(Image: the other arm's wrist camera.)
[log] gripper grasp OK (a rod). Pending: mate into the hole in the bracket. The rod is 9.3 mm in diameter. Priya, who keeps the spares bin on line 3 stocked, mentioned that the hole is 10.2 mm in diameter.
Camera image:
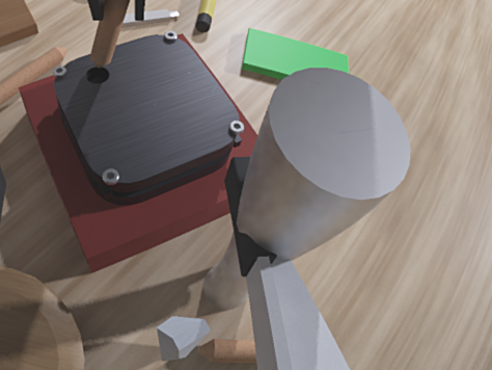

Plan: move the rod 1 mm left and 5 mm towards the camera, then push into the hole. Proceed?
No. Swing the rod's tail end 14° left and 3° away from the camera, pivoting on its tip. Then make that move, and slide it straight in.
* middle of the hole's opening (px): (97, 75)
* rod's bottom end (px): (98, 65)
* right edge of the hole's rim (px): (109, 73)
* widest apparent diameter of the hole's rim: 24 px
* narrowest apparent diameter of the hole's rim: 17 px
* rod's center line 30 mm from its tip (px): (112, 15)
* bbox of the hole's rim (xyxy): [85, 66, 109, 83]
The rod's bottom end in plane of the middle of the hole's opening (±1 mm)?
yes
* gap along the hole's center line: 0 mm
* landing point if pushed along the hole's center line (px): (98, 66)
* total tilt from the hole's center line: 14°
